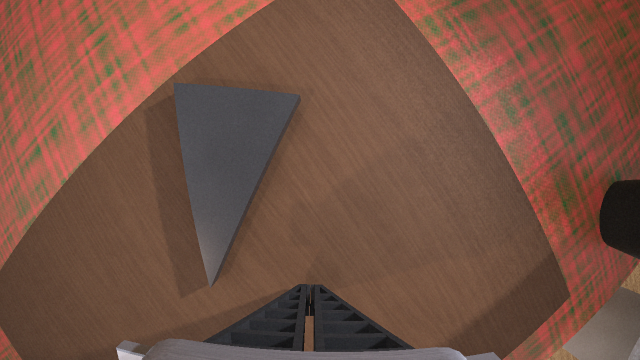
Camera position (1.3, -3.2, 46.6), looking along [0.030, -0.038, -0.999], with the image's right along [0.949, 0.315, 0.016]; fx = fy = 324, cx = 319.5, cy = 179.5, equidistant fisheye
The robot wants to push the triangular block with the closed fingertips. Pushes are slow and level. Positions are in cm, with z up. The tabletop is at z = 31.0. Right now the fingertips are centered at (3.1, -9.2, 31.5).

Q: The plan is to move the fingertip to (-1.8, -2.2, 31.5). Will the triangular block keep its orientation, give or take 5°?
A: No.
